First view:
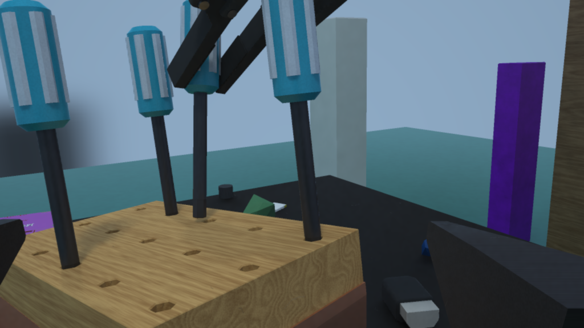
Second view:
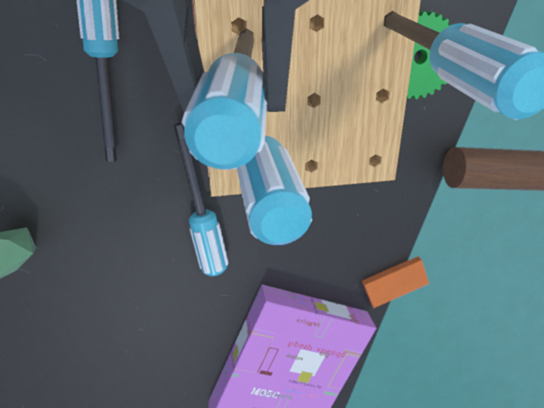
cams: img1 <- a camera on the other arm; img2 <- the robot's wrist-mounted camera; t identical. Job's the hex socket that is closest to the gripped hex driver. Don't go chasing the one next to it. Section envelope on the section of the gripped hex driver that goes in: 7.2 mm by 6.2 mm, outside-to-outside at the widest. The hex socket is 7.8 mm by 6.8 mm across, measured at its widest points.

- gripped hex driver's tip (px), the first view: [199, 217]
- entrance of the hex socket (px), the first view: [209, 220]
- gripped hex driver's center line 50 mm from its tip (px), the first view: [200, 123]
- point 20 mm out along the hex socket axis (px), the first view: [204, 183]
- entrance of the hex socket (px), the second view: [239, 26]
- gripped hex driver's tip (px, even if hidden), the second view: [247, 36]
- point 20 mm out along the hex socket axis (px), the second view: [244, 36]
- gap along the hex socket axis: 2.2 mm
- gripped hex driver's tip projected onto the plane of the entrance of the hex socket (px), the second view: [246, 35]
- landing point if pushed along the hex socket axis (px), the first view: [200, 221]
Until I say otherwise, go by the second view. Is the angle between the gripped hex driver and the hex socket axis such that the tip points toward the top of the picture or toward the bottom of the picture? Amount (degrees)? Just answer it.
0 degrees
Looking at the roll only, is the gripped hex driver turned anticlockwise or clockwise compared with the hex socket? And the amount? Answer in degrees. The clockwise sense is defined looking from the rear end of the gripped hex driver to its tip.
0 degrees
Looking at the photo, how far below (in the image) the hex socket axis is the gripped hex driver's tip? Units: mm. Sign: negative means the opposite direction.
3.8
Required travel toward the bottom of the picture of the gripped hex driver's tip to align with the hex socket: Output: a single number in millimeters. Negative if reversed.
-3.8
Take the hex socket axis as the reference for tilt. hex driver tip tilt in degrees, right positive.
10
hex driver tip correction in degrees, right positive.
-10
